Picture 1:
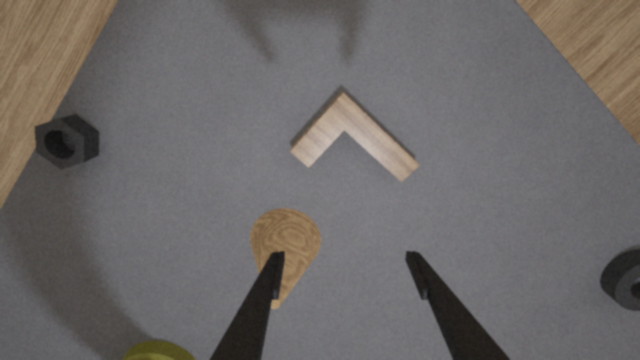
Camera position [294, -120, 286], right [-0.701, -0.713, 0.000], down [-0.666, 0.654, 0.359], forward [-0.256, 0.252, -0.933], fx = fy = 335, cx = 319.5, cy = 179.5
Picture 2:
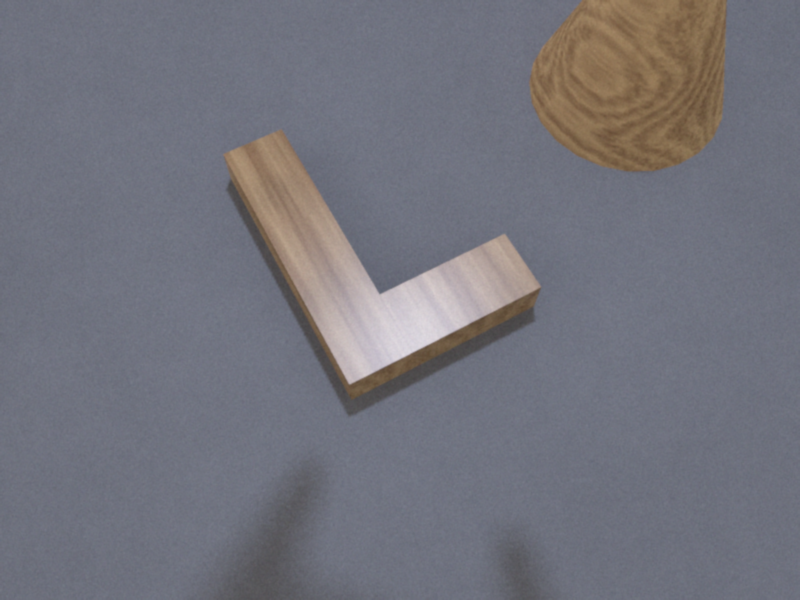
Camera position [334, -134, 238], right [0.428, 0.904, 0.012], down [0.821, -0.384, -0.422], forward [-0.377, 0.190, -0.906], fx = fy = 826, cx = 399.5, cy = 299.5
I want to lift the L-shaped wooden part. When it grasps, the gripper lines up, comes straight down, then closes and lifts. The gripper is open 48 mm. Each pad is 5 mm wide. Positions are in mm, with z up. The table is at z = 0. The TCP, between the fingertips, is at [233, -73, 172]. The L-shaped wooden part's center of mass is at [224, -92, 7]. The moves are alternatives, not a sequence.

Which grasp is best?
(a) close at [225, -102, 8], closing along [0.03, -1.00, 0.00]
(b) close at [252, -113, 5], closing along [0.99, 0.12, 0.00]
(a)

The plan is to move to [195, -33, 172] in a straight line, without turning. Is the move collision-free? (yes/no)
yes

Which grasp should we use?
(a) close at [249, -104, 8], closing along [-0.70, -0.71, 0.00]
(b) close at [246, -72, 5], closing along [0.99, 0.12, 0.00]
(b)
